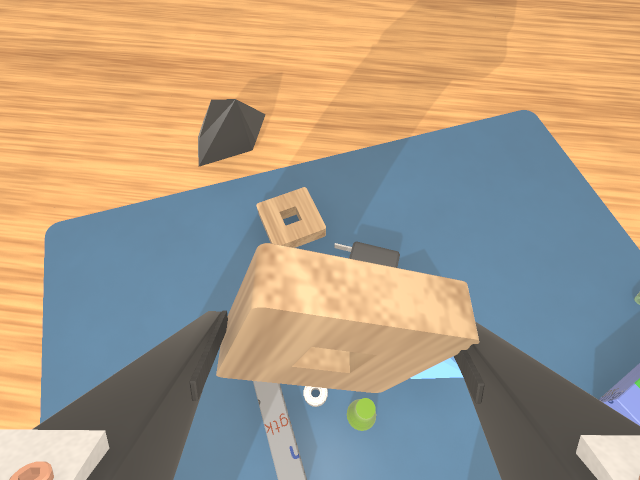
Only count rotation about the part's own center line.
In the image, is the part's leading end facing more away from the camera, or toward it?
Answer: away

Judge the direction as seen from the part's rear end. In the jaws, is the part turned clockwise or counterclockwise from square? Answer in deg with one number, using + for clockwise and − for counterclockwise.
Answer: 20

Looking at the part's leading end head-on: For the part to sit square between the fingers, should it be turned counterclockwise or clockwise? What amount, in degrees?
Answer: clockwise, 20 degrees

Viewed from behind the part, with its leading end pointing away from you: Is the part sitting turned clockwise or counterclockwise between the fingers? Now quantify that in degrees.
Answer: clockwise, 20 degrees
